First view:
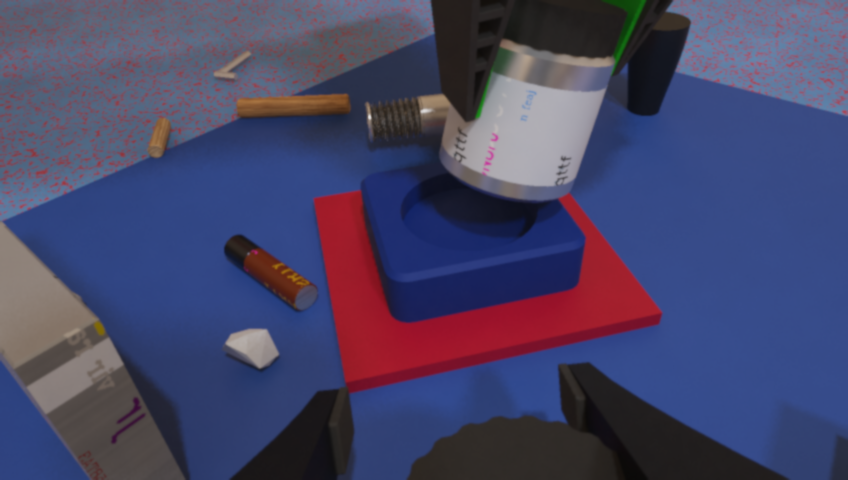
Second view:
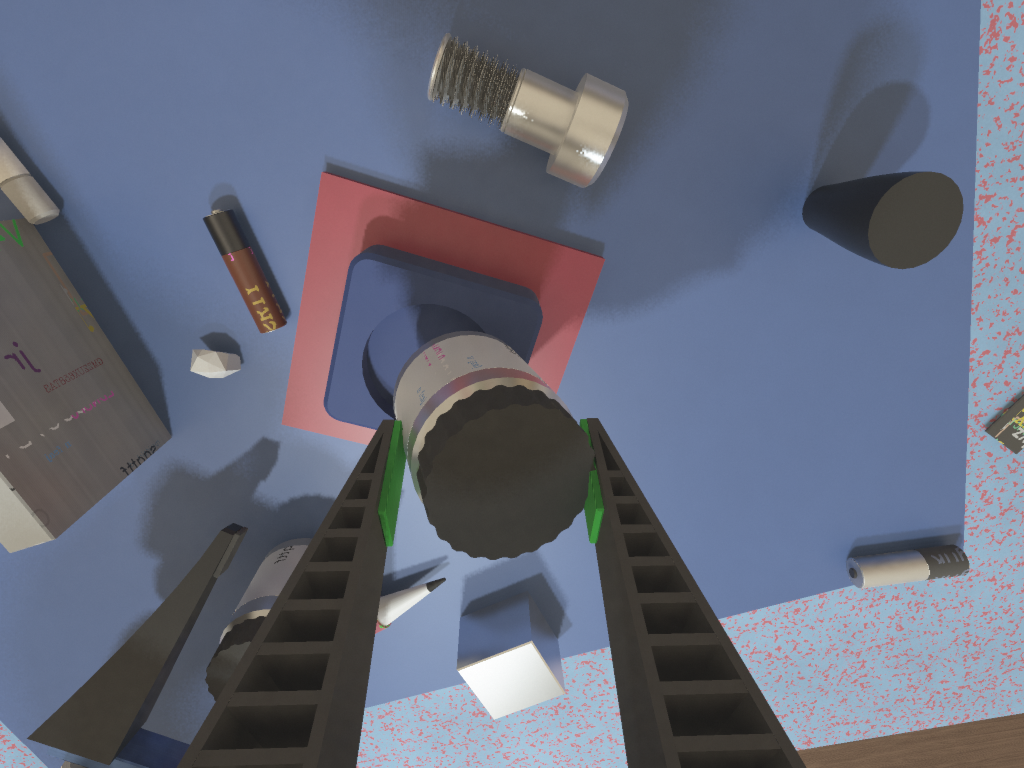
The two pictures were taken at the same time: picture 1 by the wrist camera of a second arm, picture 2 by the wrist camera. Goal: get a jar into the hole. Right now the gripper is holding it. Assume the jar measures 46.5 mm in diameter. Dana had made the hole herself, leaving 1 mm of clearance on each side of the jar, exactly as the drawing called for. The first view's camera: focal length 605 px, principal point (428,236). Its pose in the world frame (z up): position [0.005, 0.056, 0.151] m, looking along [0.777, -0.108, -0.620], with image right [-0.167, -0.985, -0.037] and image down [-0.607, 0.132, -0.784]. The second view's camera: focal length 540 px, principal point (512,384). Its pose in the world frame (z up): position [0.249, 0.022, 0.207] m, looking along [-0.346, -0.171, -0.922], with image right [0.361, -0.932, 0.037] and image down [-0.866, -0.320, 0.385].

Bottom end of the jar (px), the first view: (504,172)
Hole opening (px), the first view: (468,207)
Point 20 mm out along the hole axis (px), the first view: (468,158)
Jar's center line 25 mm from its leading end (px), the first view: (523,103)
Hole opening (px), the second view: (430,370)
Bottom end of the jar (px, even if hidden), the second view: (461,394)
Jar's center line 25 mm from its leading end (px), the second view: (480,426)
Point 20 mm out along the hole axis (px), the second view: (424,392)
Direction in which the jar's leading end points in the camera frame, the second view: [-0.30, -0.36, 0.88]
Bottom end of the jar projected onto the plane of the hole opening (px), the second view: (463,380)
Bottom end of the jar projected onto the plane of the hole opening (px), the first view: (502,202)
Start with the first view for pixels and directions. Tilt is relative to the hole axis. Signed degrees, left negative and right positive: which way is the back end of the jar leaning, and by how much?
+12°
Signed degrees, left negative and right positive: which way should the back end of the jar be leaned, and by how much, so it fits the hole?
-12°
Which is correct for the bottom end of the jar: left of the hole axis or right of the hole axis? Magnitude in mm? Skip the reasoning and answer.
Right, 12.0 mm
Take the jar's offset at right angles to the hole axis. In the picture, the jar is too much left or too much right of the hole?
Too much right
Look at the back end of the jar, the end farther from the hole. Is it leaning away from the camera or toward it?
Away
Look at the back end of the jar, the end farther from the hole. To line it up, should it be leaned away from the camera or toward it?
Toward it
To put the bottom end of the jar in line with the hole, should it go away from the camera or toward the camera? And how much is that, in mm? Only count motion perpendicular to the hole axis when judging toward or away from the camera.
Toward, 3.3 mm
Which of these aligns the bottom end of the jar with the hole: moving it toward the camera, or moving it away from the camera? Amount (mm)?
Toward, 3.3 mm
